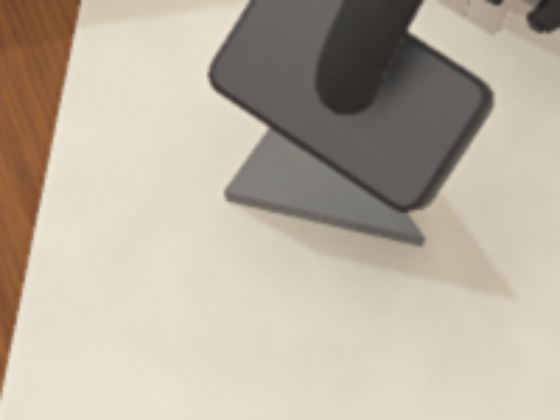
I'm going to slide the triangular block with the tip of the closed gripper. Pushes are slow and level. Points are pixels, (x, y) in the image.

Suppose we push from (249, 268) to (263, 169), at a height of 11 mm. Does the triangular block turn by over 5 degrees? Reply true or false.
true
